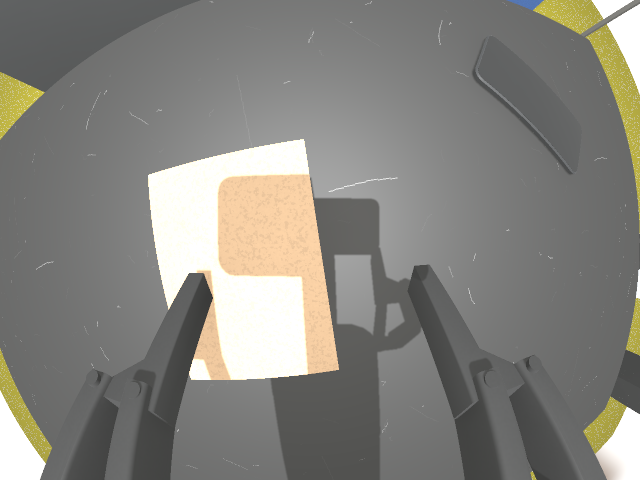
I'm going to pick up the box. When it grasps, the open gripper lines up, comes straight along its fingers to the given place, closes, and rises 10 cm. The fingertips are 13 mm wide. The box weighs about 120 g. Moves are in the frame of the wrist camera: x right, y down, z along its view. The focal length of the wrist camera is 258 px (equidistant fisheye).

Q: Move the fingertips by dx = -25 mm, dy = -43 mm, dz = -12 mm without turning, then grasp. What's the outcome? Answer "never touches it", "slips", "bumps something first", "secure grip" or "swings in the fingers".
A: never touches it

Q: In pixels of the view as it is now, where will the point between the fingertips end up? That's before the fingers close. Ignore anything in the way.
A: (226, 152)

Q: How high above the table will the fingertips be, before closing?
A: 97 mm
